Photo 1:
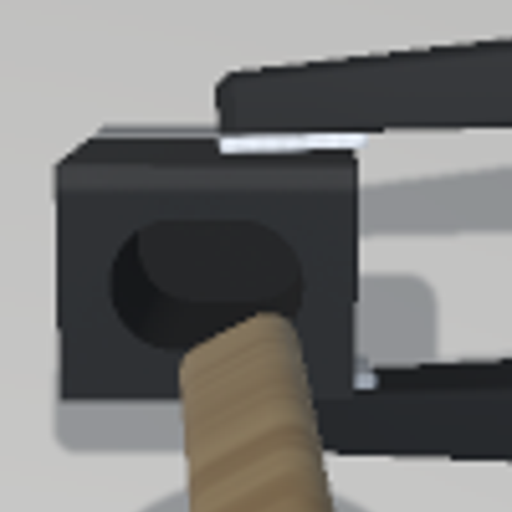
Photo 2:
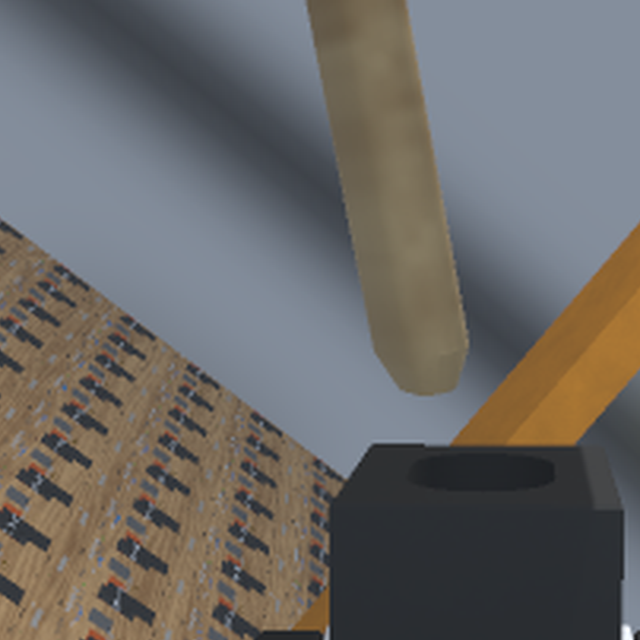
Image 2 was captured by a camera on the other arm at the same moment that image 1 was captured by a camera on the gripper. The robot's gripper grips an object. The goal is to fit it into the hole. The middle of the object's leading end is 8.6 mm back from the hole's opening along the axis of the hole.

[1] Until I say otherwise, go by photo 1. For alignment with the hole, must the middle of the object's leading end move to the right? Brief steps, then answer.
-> Leading end at (237, 345), hole at (206, 285)
Gap along the axis ≈ 8.6 mm
Pushed straight in, it lands at (240, 331)
Its miss has a component of 33.4 px to the right
Scale that way ≈ 9.31 px/mm
Offset = 33.4 / 9.31 = 3.6 mm
Final answer: no
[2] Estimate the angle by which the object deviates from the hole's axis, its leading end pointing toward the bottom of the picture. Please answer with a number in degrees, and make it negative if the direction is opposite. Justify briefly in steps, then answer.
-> Leading end at (237, 345)
30 mm back along its center line: (252, 456)
If it were straight, that would be at (222, 401)
The difference has a component of 56.2 px toward the bottom of the picture
At about 10.69 px/mm, that's 56.2 / 10.69 = 5.3 mm
Its back end leans asin(5.3 / 30) = 10° that way, so its leading end points toward the top of the picture
Final answer: -10
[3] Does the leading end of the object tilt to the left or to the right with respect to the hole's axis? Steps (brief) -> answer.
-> Leading end at (237, 345)
30 mm back along its center line: (252, 456)
If it were straight, that would be at (222, 401)
The difference has a component of 29.6 px to the right
At about 10.92 px/mm, that's 29.6 / 10.92 = 2.7 mm
Its back end leans asin(2.7 / 30) = 5° that way, so its leading end points to the left
Final answer: left
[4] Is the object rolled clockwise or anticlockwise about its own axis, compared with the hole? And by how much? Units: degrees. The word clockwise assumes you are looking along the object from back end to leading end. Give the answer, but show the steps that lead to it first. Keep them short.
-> Across its leading end, its midline runs from (204, 363) to (269, 327)
Matched to the hole, that would run from (199, 346) to (274, 344)
So it's rolled about 29° anticlockwise
Final answer: anticlockwise, 29 degrees
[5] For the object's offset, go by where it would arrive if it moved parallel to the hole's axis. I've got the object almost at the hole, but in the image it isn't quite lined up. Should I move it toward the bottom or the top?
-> top
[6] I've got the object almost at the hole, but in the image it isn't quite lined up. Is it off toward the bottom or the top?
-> bottom
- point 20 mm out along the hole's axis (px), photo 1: (195, 314)
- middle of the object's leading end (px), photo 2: (428, 388)
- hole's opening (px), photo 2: (481, 471)
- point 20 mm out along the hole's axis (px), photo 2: (482, 266)
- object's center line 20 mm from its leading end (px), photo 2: (388, 180)
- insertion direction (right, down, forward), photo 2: [0.00, 1.00, 0.09]
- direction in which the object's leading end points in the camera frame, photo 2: [0.18, 0.97, 0.17]
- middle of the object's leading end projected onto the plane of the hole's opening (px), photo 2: (428, 477)
